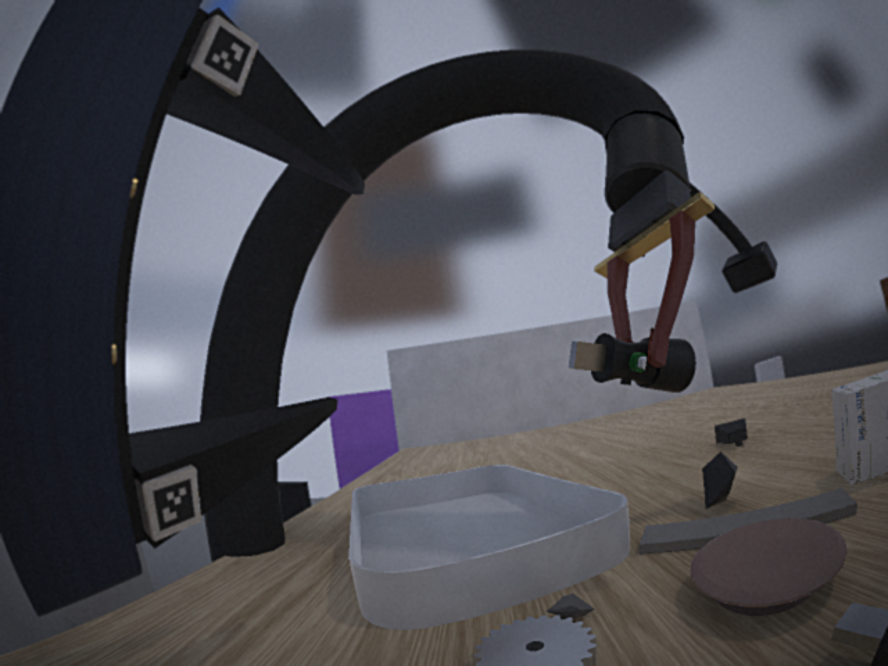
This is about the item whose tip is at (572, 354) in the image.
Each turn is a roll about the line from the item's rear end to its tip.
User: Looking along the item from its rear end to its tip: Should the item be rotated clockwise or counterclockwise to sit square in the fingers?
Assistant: Clockwise

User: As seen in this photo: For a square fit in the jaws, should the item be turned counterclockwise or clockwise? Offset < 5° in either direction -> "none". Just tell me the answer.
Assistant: Counterclockwise
